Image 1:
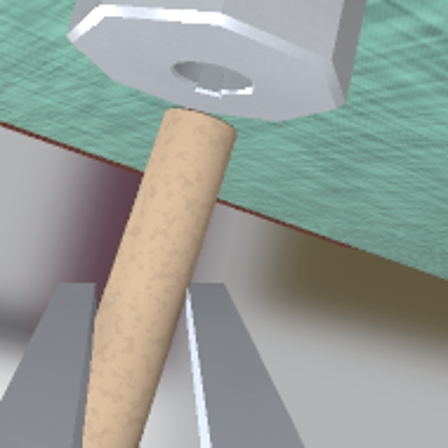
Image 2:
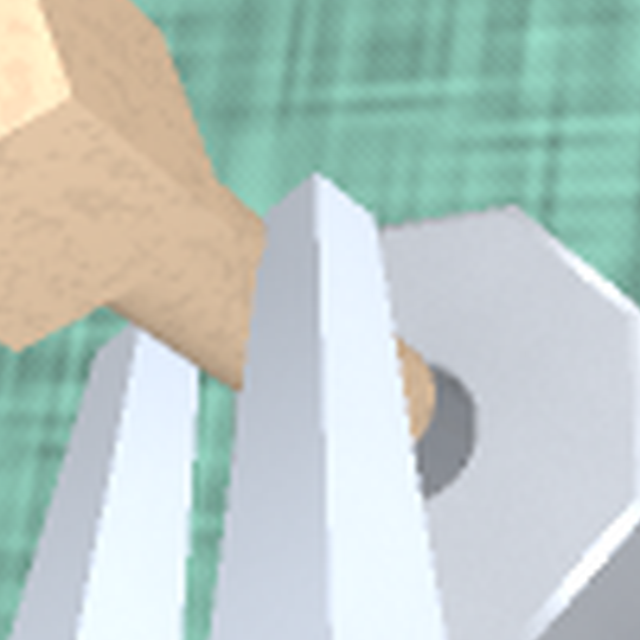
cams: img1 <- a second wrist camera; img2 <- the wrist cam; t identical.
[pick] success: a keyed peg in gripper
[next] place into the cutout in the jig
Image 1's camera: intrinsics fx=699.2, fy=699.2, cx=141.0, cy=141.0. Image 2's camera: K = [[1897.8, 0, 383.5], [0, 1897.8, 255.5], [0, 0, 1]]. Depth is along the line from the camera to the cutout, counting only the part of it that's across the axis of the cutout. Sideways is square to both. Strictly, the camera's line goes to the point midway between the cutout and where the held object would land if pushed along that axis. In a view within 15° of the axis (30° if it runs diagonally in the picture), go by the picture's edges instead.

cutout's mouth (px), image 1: [212, 79]
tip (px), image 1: [201, 121]
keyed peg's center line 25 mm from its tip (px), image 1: [159, 249]
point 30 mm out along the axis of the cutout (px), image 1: [173, 235]
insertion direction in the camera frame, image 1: [0.25, -0.95, 0.20]
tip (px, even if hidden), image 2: [373, 402]
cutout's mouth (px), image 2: [409, 430]
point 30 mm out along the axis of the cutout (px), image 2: [279, 358]
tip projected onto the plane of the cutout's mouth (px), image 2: [405, 420]
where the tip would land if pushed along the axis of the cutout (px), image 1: [211, 81]
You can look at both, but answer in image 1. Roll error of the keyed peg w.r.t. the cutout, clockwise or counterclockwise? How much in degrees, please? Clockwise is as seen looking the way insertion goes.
0.0 degrees
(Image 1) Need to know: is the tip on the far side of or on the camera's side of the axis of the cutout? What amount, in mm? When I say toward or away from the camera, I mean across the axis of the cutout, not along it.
1.3 mm to the far side
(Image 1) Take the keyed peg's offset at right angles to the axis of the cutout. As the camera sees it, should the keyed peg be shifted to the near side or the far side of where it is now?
the near side
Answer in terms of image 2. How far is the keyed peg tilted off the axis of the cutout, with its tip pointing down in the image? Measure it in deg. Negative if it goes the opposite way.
+3.4
